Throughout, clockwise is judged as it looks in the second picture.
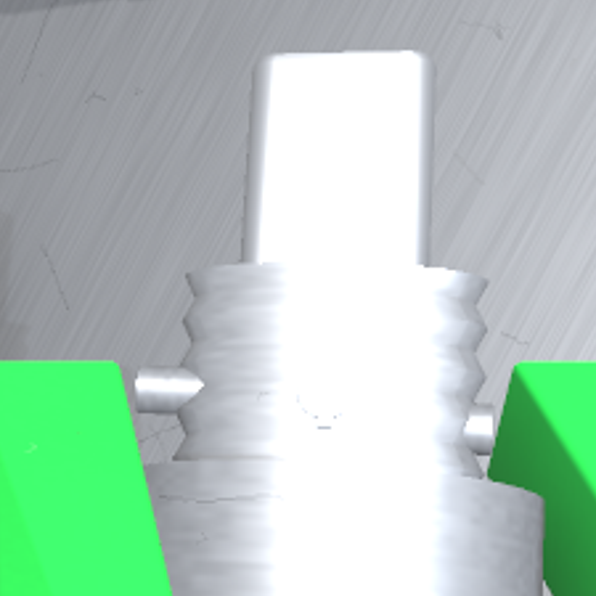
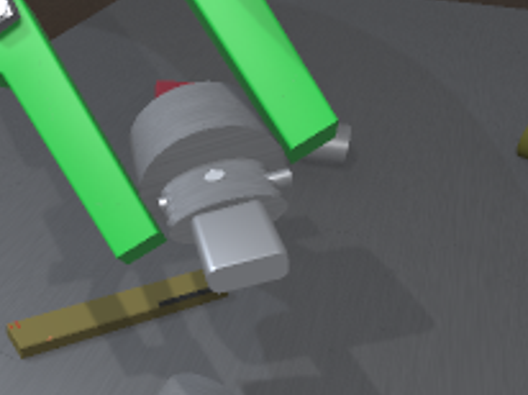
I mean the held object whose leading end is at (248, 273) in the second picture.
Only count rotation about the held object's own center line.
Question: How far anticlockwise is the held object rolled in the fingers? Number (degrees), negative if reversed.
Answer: -16.5
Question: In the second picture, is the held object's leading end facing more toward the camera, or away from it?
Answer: toward
